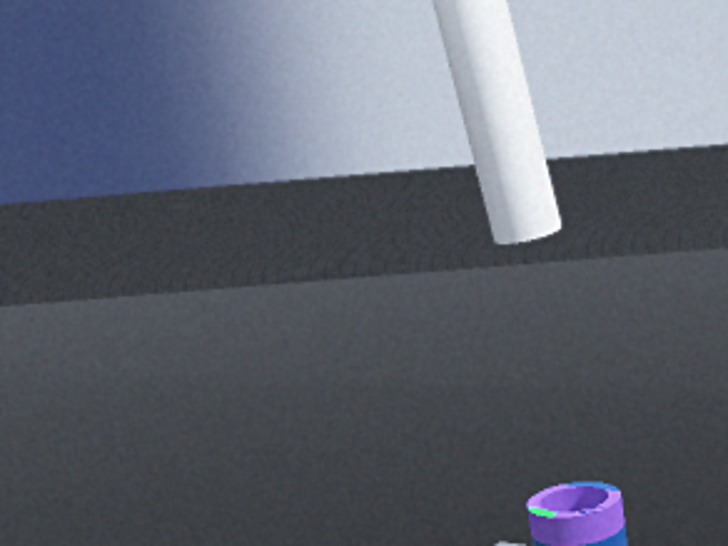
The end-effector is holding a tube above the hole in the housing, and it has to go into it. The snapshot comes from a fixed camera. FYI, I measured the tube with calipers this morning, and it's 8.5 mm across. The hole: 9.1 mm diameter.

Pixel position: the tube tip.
[528, 233]
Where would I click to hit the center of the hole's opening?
[574, 499]
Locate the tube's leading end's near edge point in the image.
[528, 240]
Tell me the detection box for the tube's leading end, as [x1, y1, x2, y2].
[494, 223, 561, 243]
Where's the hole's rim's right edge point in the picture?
[608, 494]
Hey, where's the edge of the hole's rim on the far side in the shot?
[572, 487]
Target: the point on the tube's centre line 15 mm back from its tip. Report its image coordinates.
[498, 114]
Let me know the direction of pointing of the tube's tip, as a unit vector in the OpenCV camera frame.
[0.19, 0.92, 0.35]
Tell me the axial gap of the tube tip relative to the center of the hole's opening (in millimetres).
35.7 mm
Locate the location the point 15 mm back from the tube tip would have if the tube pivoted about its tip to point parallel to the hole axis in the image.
[511, 112]
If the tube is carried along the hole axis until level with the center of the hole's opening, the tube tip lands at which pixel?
[564, 500]
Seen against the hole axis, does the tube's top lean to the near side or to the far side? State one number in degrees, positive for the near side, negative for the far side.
-1
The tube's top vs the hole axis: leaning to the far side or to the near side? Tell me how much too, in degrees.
far side, 1 degree
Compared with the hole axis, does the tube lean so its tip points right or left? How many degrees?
right, 6 degrees
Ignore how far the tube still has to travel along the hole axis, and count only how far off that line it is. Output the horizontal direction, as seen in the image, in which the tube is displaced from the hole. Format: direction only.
left
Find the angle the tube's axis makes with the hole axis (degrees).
6 degrees
